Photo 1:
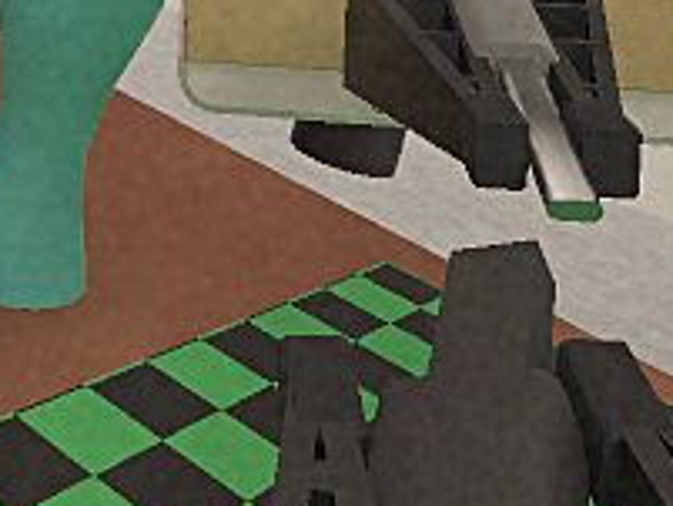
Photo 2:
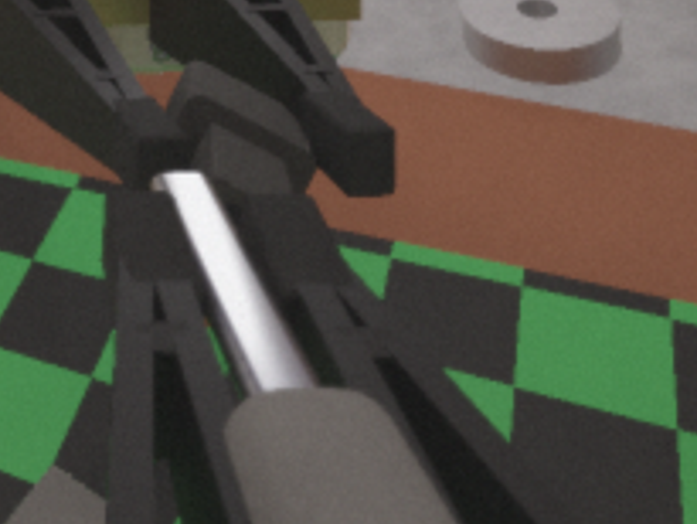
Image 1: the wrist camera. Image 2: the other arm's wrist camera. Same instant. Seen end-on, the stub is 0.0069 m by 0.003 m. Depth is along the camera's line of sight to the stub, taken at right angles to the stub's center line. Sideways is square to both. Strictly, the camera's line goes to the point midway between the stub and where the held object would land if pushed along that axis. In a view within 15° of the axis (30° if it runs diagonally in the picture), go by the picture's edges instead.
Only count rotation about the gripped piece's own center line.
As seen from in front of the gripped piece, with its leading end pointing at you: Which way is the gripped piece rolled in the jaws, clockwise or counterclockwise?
Clockwise
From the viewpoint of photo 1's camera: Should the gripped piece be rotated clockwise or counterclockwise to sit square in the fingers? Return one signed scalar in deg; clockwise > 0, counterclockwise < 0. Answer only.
26
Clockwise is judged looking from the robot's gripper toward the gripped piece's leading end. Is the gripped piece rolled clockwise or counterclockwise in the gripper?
Counterclockwise
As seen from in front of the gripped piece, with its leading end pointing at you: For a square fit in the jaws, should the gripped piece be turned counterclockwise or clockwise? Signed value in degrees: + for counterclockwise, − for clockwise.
26
